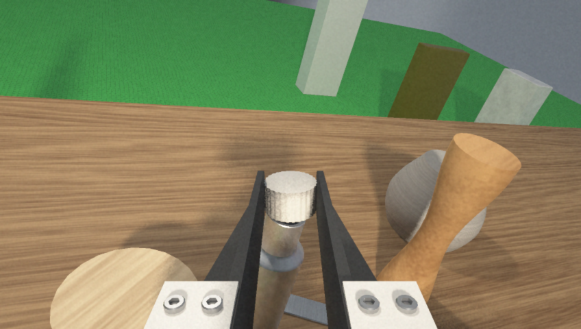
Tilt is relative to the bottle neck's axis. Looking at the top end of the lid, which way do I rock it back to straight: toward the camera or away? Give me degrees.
Toward the camera, 7°
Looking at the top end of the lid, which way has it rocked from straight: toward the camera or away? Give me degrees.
Away from the camera, 7°
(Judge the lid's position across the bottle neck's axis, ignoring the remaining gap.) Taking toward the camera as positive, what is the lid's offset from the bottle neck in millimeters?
3.5 mm
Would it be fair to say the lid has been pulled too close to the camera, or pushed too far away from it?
pulled
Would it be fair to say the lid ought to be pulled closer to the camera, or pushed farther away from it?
pushed
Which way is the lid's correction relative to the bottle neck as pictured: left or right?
Left
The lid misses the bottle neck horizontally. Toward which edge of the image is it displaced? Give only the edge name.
right
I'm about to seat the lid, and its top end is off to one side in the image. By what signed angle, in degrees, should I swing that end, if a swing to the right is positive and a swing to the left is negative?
16°
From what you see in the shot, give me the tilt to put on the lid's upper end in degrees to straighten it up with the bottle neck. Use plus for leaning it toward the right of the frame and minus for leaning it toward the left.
16°
